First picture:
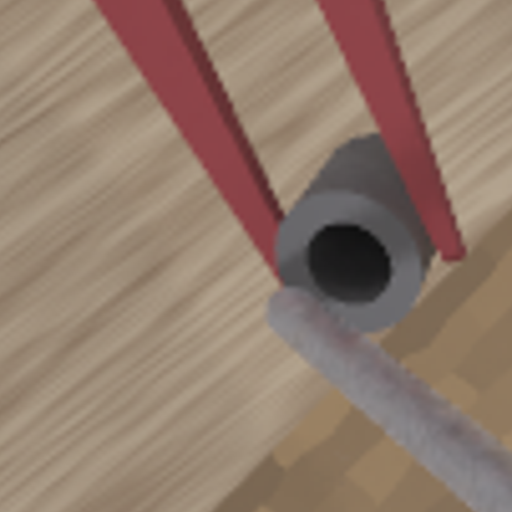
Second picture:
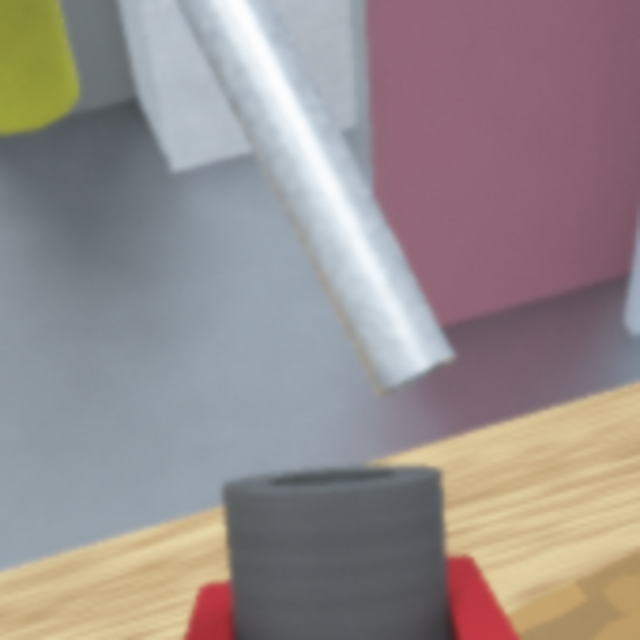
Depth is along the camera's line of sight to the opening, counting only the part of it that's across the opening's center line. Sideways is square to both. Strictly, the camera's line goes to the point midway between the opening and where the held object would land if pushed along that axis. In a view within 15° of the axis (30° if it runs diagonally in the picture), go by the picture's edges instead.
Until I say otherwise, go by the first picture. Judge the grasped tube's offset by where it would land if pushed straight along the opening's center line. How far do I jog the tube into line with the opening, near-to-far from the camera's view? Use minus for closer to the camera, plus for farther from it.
-7.2 mm
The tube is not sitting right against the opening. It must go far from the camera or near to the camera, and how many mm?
Near to the camera, by 7.2 mm.
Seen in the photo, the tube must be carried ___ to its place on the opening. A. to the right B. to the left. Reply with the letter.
A
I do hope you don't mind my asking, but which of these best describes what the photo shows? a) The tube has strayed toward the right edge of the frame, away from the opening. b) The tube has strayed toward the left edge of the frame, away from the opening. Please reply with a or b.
b
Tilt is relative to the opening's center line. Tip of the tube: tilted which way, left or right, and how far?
19° to the left
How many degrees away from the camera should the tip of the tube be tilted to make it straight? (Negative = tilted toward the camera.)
-16°
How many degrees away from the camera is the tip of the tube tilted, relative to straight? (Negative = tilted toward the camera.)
16°
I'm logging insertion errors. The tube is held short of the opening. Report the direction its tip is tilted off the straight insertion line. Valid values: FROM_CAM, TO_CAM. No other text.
FROM_CAM
